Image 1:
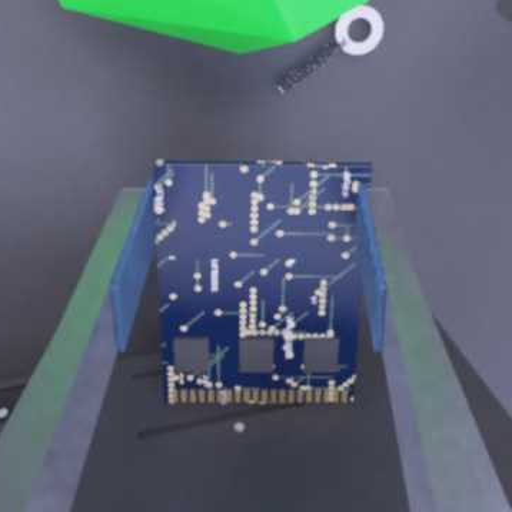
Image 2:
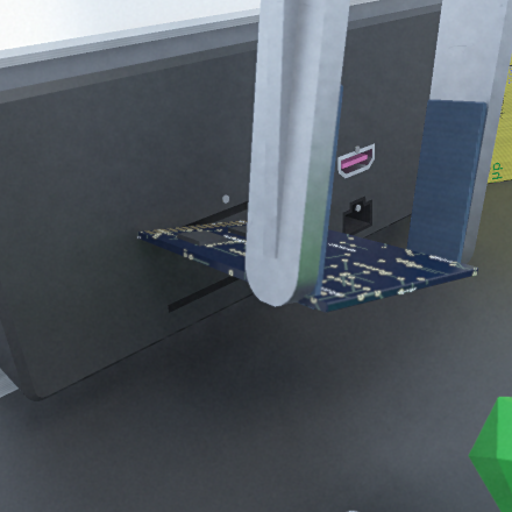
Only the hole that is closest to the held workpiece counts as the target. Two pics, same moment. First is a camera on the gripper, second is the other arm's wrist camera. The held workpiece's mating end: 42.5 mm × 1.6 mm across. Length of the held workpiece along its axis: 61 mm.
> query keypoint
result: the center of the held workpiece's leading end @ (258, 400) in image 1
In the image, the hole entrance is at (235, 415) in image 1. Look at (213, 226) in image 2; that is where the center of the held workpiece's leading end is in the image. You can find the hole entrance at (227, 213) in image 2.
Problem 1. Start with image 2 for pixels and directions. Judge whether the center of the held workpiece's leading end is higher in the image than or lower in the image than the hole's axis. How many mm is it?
lower, 4.4 mm
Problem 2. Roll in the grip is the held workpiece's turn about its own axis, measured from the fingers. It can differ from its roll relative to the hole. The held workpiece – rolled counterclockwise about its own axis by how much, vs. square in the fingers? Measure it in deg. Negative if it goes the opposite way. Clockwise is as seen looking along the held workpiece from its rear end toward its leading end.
2
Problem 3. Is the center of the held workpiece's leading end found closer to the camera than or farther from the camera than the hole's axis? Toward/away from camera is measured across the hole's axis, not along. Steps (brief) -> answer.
Image 2: leading end at (213, 226), hole at (227, 213)
Image 1: leading end at (258, 400), hole at (235, 415)
Let g be the gap along the axis, d the offset away from image 2's camera, and s the offset downward in image 2
s ≈ 4.4 mm
In image 2 it looks -2.0 mm out along the axis: 0.66 g + 0.75 d - 0.02 s = -2.0
In image 1 it looks 5.3 mm across the axis (right is positive): -0.91 d + 0.42 s = 5.3
Solving: g = 1.4 mm, d = -3.8 mm
=> closer
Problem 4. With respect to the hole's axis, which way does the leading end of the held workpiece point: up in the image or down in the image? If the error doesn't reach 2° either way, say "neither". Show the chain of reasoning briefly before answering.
Leading end at (213, 226)
50 mm back along its center line: (365, 273)
If it were straight, that would be at (369, 288)
The difference has a component of 12.7 px up in the image
At about 5.22 px/mm, that's 12.7 / 5.22 = 2.4 mm
Its rear end leans asin(2.4 / 50) = 3° that way, so its leading end points down in the image
=> down
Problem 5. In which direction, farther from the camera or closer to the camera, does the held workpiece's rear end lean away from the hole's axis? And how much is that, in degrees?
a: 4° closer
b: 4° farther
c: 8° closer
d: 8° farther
a
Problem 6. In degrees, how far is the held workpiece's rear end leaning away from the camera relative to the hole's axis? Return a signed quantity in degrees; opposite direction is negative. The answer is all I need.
-4
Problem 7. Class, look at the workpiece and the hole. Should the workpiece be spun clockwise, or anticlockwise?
anticlockwise
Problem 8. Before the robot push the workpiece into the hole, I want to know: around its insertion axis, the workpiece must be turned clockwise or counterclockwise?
Counterclockwise
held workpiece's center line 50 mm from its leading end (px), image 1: (262, 210)
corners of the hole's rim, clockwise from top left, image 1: (137, 431), (326, 392), (329, 399), (138, 439)
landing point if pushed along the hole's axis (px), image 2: (210, 225)
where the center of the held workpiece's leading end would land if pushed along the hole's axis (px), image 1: (258, 405)
